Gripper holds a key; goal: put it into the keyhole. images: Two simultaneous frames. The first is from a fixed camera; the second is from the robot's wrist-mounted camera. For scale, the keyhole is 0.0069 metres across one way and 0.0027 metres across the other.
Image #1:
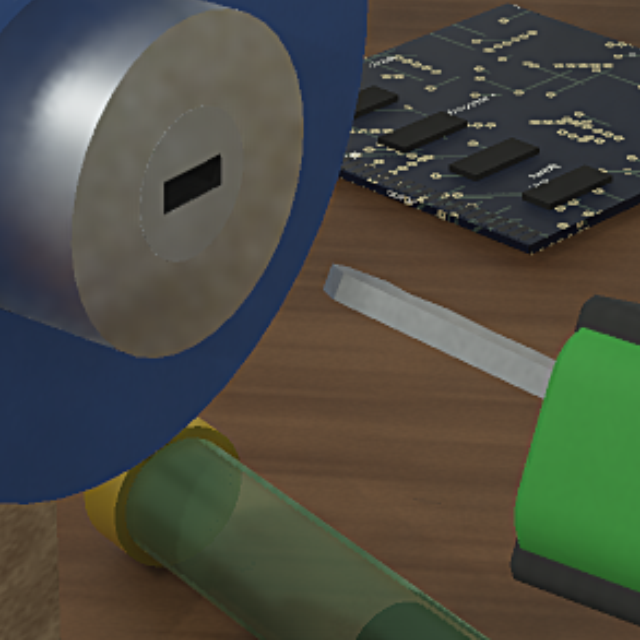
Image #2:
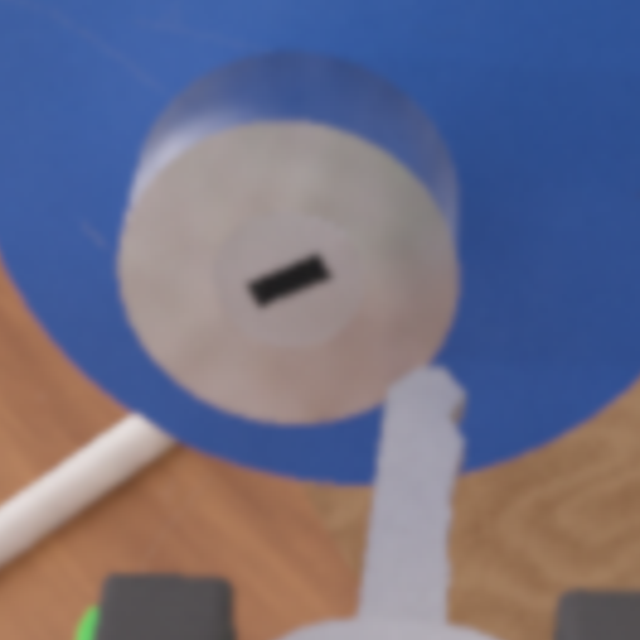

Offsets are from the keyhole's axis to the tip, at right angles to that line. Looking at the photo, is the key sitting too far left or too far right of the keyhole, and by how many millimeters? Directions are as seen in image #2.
Too far right, 12.0 mm
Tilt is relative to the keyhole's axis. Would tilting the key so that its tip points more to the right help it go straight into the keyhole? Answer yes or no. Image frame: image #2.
no
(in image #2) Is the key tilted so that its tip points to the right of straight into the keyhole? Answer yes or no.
yes
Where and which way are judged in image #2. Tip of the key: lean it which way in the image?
Left
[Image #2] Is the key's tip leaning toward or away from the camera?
It's leaning toward the camera.
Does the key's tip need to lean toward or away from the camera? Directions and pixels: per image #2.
It needs to lean away from the camera.
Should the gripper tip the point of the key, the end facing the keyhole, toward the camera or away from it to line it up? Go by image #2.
Away from it
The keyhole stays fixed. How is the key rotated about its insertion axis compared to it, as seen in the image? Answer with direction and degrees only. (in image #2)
clockwise 27 degrees
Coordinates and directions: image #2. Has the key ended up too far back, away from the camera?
Yes
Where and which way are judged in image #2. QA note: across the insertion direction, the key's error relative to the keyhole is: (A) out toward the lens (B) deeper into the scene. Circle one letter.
B
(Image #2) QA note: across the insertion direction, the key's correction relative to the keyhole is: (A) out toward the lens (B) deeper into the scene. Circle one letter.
A
